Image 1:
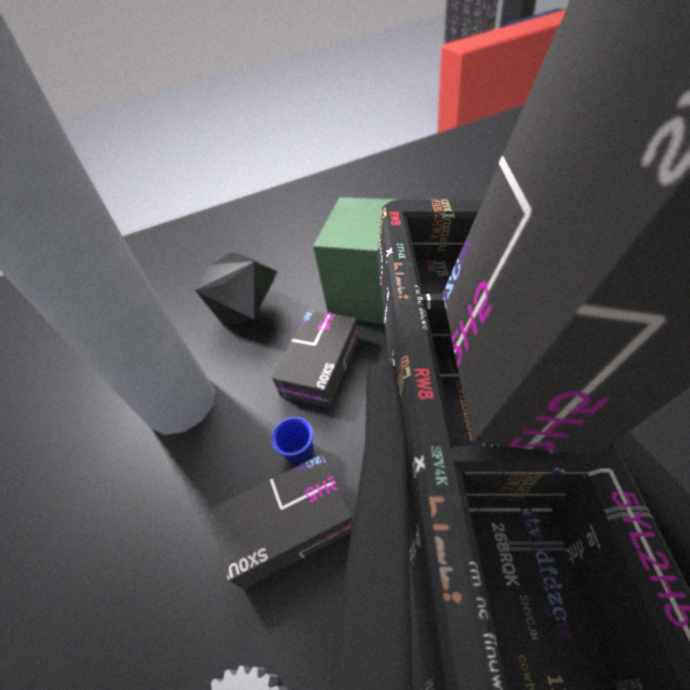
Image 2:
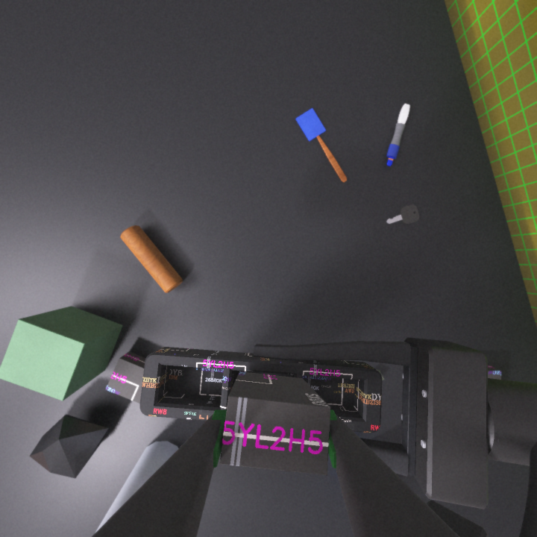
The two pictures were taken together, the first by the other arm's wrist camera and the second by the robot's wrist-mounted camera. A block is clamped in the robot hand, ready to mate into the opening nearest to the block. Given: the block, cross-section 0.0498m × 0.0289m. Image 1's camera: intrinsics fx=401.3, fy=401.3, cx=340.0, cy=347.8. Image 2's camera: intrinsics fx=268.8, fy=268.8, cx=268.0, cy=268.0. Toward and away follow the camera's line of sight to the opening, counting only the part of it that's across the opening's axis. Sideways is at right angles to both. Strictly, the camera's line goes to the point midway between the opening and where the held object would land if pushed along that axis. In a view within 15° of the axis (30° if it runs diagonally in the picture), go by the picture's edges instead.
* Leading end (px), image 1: (508, 363)
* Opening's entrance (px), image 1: (491, 362)
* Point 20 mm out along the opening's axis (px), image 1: (514, 310)
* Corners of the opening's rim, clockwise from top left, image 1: (427, 303), (517, 303), (579, 442), (457, 442)
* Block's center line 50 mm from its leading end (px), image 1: (639, 180)
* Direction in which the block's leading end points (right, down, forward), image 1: [-0.14, 0.65, 0.74]
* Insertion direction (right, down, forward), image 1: [0.00, 0.67, 0.74]
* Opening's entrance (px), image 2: (261, 392)
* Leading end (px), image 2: (269, 394)
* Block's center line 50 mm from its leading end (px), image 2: (272, 413)
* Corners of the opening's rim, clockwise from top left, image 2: (231, 370), (294, 375), (291, 414), (228, 409)
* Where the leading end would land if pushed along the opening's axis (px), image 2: (268, 391)
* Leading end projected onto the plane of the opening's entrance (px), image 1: (501, 378)
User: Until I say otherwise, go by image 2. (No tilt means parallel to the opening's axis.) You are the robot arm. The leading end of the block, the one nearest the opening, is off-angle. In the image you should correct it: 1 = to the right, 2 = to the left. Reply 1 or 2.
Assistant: 1
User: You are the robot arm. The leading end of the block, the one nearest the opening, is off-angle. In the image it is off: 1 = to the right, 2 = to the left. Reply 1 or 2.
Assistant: 2
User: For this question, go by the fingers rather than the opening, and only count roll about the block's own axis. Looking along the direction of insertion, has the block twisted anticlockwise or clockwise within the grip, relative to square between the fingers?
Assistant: clockwise
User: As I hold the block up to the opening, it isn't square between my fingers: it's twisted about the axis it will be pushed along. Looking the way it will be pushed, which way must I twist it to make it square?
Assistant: Counterclockwise
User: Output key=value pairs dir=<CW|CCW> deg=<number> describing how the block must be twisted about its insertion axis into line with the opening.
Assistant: dir=CCW deg=2
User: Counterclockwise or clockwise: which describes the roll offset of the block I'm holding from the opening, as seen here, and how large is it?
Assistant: Clockwise, 2°.
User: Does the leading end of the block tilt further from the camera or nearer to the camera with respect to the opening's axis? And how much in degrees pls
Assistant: Further, 8°
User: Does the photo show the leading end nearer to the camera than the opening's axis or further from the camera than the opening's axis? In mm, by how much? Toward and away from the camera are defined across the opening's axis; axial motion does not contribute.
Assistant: Nearer, 0.6 mm
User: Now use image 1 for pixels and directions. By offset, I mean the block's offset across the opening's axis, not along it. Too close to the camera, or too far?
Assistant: Too close.
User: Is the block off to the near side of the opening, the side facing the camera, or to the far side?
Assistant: near
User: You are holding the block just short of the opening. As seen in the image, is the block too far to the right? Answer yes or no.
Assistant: Yes
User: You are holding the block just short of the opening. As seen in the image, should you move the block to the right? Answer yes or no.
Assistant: No
